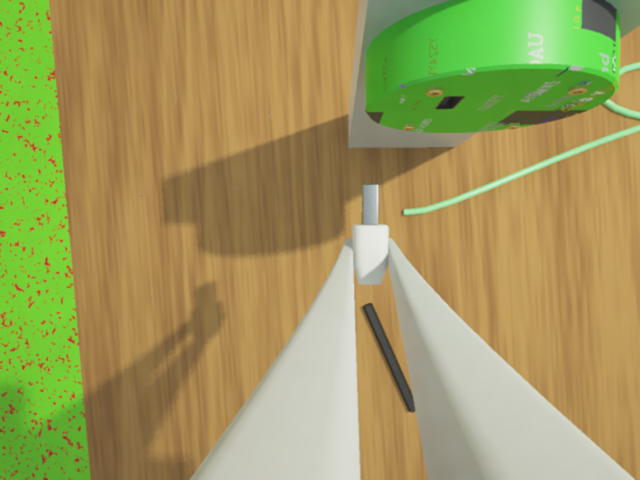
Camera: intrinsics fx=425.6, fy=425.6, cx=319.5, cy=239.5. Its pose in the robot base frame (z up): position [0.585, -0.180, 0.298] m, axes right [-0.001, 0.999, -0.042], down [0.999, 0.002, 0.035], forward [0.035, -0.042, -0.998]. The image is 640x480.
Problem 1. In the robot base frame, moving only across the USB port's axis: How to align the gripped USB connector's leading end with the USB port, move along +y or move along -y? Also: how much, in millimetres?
+y, 23.0 mm
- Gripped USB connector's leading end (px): (369, 185)
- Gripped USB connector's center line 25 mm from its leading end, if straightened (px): (369, 267)
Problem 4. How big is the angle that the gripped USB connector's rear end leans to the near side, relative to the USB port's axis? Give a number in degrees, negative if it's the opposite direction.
-1
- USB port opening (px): (449, 102)
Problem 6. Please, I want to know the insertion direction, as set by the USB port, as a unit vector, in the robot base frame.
[-1.00, 0.00, 0.00]
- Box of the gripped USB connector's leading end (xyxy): [361, 184, 378, 186]
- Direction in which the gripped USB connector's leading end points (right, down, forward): [0.00, -1.00, -0.05]
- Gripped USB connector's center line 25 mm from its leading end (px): (369, 267)
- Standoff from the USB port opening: 24.0 mm
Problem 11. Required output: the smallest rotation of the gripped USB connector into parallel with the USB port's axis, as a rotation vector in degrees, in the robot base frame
[0, -1, 0]
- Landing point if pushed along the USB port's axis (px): (370, 105)
